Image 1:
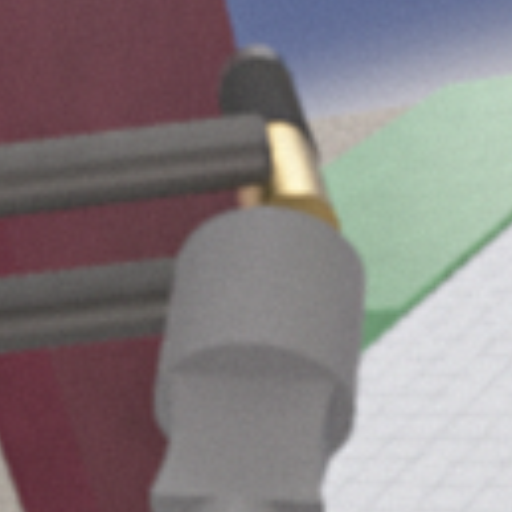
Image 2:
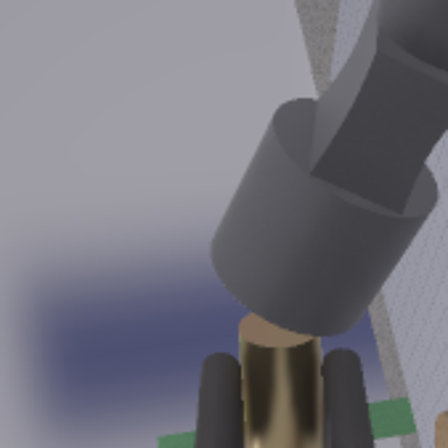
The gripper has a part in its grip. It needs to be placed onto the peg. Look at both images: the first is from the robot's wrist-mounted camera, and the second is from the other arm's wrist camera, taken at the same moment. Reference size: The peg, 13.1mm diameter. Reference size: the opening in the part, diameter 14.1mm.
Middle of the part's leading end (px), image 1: (271, 279)
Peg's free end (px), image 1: (294, 240)
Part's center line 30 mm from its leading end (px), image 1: (248, 460)
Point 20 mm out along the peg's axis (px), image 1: (306, 287)
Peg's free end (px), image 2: (279, 326)
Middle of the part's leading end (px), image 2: (287, 276)
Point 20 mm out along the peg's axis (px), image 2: (275, 208)
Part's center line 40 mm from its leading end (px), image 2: (421, 44)
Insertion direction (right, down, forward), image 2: [0.02, 0.85, 0.53]
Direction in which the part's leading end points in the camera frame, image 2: [-0.42, 0.67, 0.62]
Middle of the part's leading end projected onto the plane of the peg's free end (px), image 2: (289, 338)
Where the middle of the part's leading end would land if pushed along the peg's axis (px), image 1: (266, 254)
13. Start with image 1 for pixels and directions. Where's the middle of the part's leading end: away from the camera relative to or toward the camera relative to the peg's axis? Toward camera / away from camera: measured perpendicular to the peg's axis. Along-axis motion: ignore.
Away
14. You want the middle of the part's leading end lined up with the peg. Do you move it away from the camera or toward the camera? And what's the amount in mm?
Toward, 1 mm
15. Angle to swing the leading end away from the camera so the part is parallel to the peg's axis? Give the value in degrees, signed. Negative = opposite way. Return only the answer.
24.7
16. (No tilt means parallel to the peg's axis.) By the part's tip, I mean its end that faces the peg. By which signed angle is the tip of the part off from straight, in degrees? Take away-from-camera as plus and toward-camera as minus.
-24.7°
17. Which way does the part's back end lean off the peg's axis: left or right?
Left
